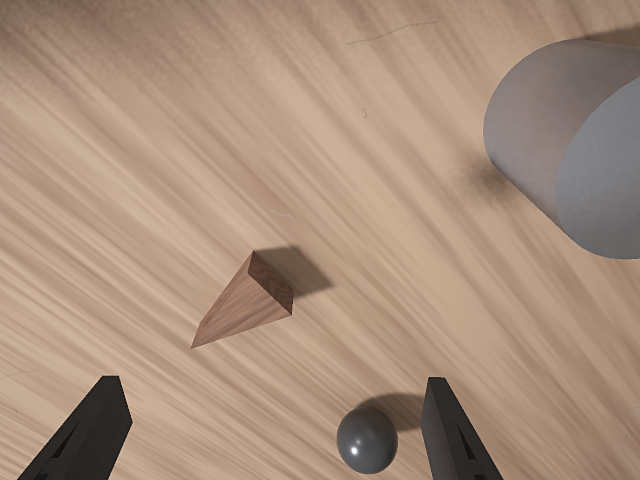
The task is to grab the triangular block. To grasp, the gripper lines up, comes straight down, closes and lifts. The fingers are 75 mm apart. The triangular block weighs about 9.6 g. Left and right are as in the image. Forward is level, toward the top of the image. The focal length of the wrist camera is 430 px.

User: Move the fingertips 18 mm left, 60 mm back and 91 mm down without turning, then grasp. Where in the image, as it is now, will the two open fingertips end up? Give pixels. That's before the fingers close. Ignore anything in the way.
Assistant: [186, 337] and [335, 337]

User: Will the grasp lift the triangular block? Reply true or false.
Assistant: true
